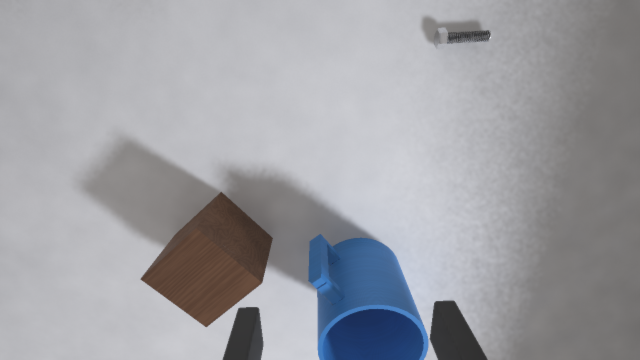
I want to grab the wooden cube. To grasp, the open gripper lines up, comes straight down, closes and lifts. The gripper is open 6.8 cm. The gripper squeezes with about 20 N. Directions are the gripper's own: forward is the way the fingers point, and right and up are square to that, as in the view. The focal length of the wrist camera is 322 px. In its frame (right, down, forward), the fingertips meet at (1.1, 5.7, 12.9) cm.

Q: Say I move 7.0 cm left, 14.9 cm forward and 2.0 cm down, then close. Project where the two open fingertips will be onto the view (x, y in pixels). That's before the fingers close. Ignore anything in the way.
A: (208, 209) and (288, 207)

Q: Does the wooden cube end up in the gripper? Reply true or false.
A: false

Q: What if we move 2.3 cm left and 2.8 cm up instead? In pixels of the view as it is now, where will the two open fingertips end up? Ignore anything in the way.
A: (192, 269) and (376, 263)

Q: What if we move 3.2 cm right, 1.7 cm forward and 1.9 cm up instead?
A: (337, 259) and (497, 253)

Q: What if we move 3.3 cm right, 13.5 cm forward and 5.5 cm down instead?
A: (331, 249) and (410, 247)

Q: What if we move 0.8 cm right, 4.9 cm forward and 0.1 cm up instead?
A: (291, 252) and (416, 248)

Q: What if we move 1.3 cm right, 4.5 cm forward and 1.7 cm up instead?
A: (297, 230) and (430, 226)
